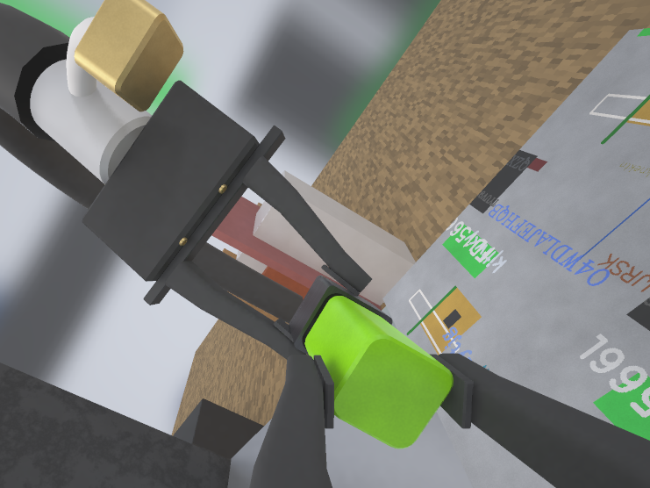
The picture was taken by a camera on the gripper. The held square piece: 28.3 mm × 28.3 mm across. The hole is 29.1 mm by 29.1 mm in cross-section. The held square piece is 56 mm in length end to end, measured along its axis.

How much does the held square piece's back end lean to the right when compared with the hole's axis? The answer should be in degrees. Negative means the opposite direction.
1
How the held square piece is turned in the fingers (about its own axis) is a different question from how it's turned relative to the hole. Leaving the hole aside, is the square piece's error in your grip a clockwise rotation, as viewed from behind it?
Yes
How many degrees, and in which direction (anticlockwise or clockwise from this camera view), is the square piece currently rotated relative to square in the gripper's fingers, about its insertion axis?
30°, clockwise
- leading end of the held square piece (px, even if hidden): (345, 334)
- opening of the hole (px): (343, 333)
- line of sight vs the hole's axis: 21°
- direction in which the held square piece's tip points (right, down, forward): [0.03, -0.14, 0.99]
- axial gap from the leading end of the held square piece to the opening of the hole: 2.9 mm
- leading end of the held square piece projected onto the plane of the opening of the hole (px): (343, 332)
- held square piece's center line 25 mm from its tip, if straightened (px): (361, 355)
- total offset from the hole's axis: 0.4 mm
